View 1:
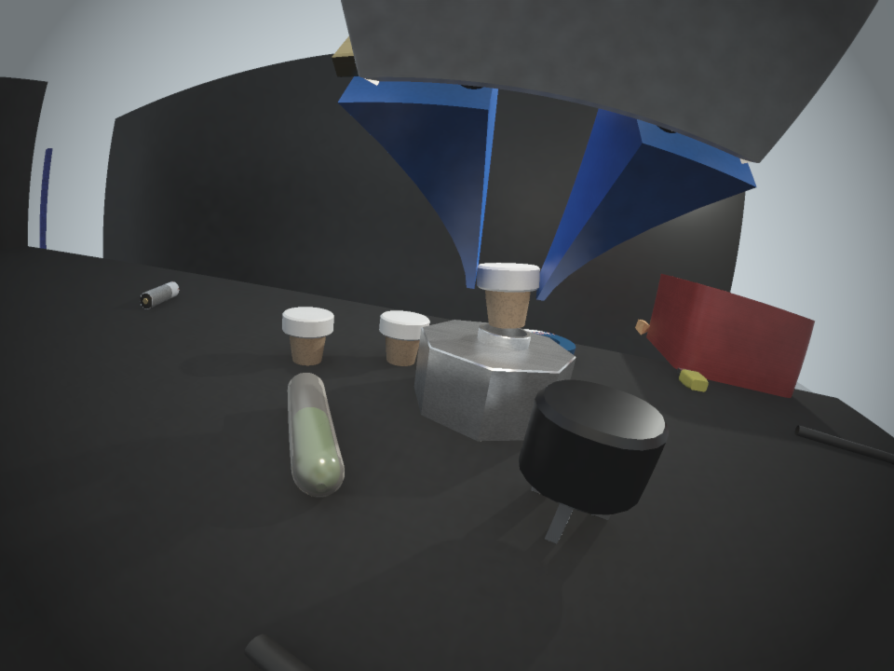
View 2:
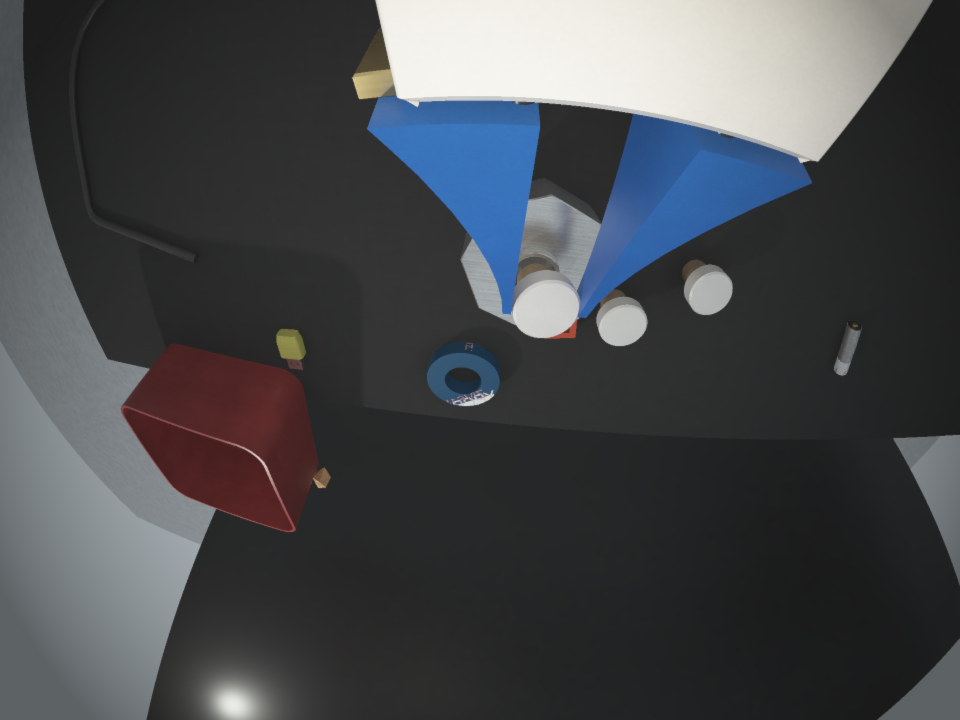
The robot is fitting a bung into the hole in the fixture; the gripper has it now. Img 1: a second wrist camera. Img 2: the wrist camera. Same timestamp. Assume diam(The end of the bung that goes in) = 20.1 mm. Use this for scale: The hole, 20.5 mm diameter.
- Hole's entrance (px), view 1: [505, 330]
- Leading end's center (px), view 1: [506, 324]
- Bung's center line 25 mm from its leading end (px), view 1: [508, 269]
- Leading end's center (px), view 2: [534, 279]
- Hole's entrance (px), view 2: [534, 276]
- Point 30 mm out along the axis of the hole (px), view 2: [539, 312]
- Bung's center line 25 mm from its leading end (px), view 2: [546, 309]
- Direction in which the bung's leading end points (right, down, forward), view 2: [-0.08, -0.64, 0.77]
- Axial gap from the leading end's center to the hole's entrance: 2.9 mm
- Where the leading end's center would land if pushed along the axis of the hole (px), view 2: [533, 276]
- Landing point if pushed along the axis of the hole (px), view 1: [505, 330]

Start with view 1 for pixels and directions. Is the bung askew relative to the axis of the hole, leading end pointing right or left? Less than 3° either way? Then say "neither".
Right
